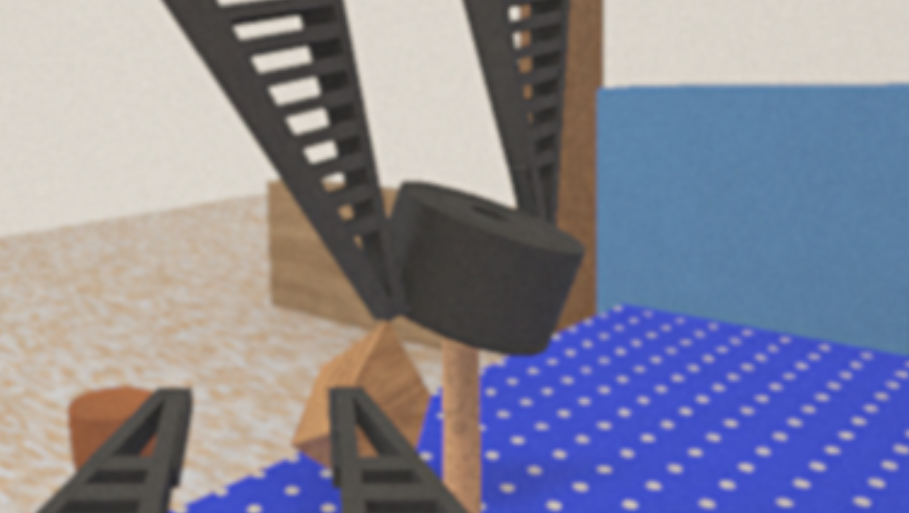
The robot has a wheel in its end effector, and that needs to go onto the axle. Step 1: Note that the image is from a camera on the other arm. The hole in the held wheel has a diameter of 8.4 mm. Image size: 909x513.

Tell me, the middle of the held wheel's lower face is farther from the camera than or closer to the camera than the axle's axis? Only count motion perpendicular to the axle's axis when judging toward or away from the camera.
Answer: Closer

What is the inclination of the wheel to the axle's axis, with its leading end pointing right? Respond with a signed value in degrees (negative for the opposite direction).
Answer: -20

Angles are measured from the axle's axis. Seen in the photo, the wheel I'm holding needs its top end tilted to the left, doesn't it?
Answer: Yes
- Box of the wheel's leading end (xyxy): [366, 272, 547, 359]
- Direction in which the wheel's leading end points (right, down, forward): [-0.30, 0.94, 0.17]
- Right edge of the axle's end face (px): x=479, y=342
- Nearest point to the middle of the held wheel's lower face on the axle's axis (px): x=460, y=292
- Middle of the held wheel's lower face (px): x=455, y=312
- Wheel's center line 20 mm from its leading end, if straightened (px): x=453, y=210
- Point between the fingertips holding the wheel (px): x=472, y=277
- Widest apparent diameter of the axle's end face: 38 px
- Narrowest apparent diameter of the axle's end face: 12 px
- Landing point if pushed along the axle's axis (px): x=455, y=366
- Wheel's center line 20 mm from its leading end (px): x=490, y=217
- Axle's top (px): x=460, y=341
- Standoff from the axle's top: 11 mm
